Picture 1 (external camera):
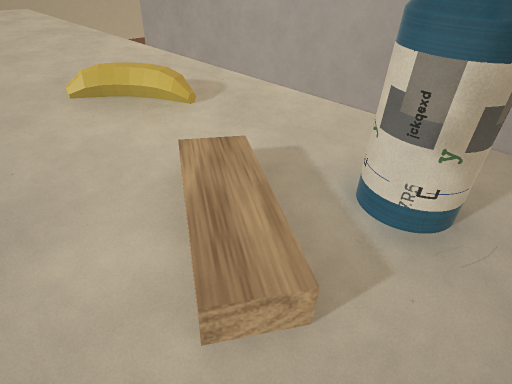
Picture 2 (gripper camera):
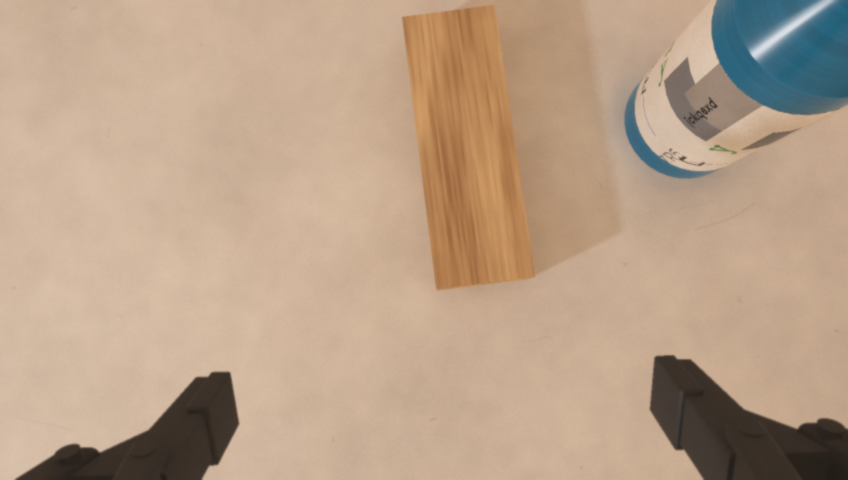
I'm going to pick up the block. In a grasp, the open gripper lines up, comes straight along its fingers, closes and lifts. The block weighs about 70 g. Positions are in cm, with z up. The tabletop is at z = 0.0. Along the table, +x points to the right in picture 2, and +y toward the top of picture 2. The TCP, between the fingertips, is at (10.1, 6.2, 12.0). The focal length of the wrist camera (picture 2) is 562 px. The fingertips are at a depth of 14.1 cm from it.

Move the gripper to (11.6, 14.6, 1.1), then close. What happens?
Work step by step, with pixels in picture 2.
Open fingertips: (358, 177) and (584, 167)
Their height above the table: 1.1 cm
Way in: clear.
The fingers overlap it by 1.5 cm from their tips.
Width at the pads: 4.4 cm
Once gripped, the pads press on it about 5° from head-on.
Weight: about 70 g
Center of mass: (465, 149)
The pads can hold that.
Answer: It's held firmly, and lifts cleanly.

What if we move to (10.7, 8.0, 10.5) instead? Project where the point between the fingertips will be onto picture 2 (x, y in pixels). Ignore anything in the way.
(459, 320)

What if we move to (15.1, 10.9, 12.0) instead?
(634, 205)
